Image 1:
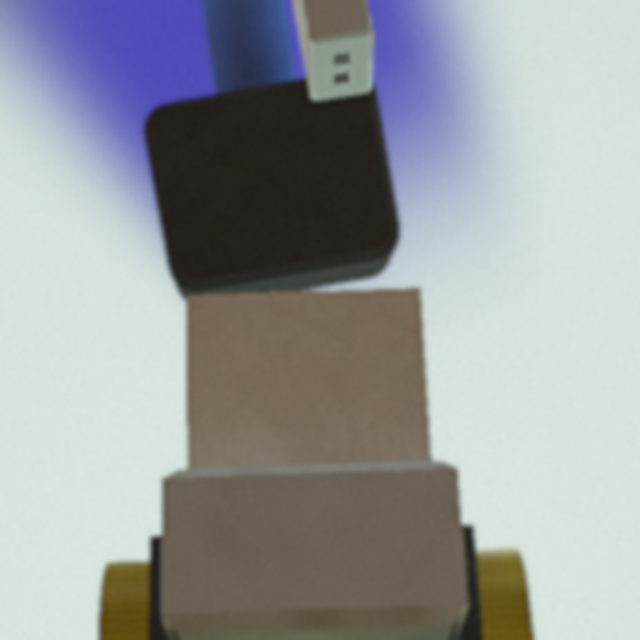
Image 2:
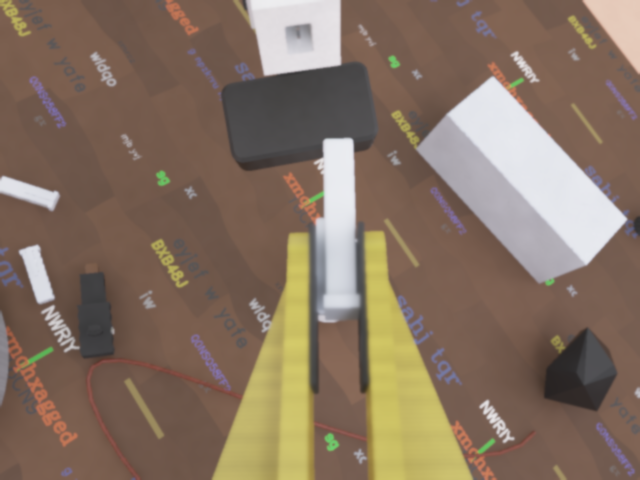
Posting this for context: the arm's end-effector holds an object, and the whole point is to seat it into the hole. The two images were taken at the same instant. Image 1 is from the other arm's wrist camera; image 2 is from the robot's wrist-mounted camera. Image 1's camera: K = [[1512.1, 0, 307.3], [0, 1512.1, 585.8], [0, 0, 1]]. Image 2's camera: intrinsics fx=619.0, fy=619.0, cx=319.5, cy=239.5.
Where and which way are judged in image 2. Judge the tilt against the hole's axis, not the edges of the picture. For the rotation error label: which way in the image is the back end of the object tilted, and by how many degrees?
Left, 8°

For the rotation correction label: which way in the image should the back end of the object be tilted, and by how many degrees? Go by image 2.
Right, 8°

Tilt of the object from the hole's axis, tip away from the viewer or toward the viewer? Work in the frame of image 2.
toward

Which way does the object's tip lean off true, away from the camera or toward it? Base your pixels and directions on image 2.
Toward

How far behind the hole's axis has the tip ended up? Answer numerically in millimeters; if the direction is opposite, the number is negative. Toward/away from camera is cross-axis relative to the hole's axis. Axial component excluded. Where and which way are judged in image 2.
-0.3

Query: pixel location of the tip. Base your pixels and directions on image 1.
x=341, y=68

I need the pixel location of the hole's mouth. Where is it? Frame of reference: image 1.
x=305, y=356

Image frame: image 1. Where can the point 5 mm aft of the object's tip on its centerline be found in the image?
x=331, y=15

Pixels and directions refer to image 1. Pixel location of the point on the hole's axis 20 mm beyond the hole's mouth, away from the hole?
x=297, y=125

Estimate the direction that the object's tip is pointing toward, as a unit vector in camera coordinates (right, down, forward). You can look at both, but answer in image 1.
[0.16, 0.95, -0.28]

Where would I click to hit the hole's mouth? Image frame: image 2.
x=299, y=39

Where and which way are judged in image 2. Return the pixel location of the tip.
x=338, y=149

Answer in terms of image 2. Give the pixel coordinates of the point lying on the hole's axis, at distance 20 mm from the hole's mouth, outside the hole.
x=313, y=127

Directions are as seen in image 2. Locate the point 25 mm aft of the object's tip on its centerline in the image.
x=341, y=285

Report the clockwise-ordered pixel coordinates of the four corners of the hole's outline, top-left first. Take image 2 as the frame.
x=284, y=26, x=312, y=22, x=313, y=51, x=287, y=55

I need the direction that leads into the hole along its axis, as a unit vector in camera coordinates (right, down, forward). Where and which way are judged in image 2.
[-0.14, -0.92, 0.37]

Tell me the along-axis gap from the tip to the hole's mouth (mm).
25.6 mm

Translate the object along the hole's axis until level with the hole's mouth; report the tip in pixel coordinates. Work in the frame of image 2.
x=318, y=34

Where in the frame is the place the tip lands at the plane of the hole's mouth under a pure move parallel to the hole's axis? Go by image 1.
x=355, y=358

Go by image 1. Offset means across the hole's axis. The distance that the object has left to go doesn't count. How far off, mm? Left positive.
-3.7 mm

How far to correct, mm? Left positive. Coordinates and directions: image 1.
3.7 mm
